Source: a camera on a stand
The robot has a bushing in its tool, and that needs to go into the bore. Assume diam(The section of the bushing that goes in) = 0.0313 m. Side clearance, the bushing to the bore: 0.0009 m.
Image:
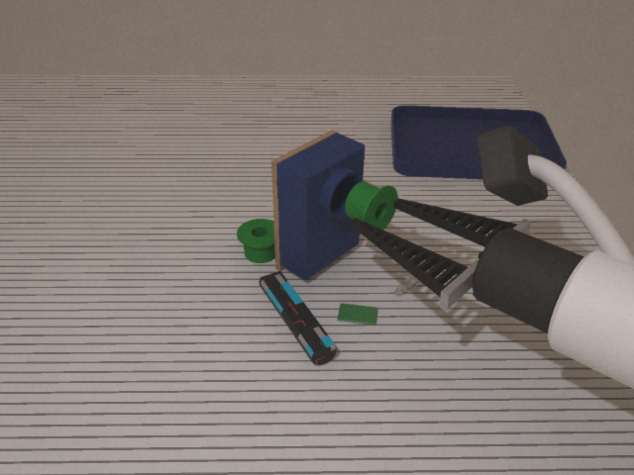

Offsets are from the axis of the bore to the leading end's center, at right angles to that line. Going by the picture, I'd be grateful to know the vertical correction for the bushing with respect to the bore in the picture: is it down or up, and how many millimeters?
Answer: Down, 1.9 mm
